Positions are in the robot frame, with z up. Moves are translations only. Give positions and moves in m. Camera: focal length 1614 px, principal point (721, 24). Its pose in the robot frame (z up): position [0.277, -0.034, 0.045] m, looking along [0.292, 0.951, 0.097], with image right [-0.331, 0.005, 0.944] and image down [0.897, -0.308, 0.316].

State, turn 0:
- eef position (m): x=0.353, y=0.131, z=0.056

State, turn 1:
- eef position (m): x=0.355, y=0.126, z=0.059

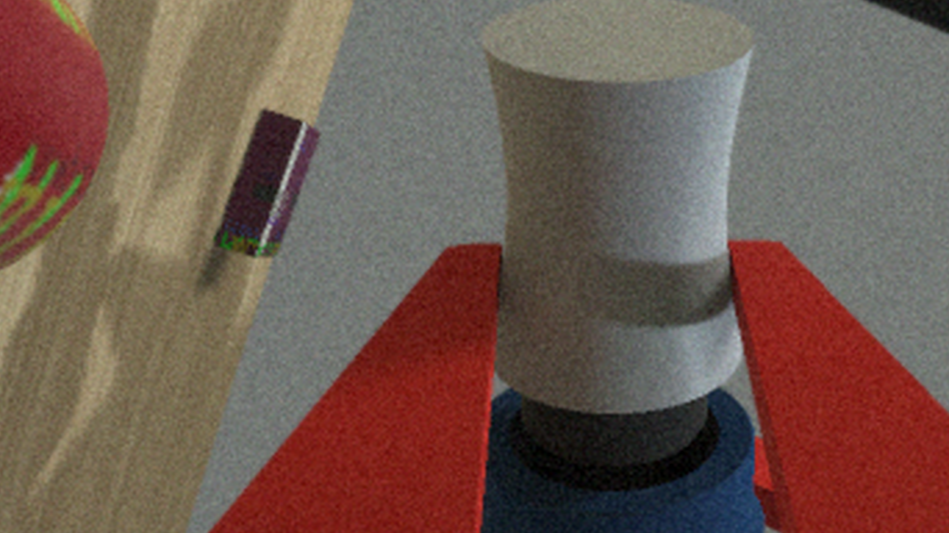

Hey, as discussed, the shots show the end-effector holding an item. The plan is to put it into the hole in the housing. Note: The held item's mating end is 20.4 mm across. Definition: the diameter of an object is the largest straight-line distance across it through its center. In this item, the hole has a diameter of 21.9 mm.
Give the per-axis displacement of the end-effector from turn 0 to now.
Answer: x=0.002, y=-0.005, z=0.003
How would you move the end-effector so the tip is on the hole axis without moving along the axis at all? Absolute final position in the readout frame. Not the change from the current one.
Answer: x=0.355, y=0.126, z=0.059
